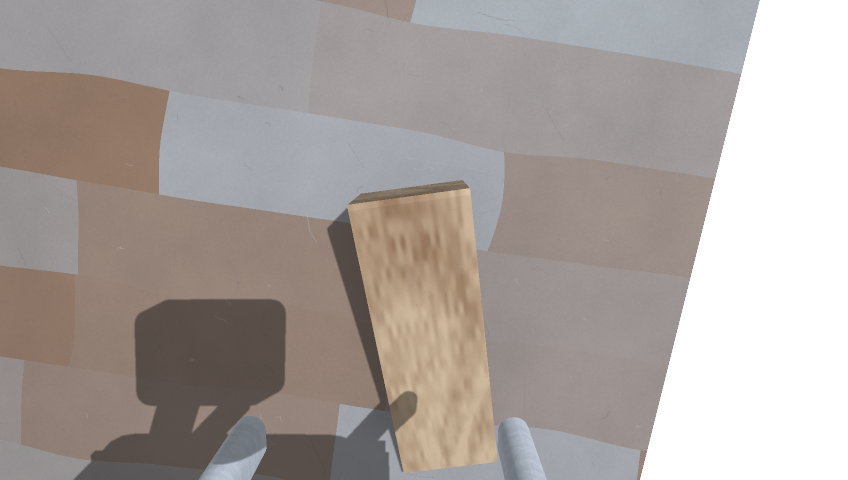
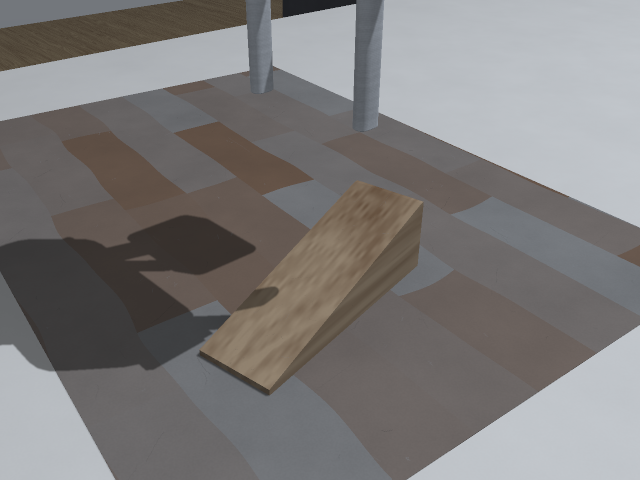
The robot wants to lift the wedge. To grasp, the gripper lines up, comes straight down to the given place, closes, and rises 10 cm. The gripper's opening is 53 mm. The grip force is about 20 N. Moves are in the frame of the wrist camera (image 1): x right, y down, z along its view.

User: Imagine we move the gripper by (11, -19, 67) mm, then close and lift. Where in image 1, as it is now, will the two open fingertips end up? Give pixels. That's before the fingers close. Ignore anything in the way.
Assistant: (353, 314) and (504, 314)

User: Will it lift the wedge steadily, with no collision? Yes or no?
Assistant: Yes
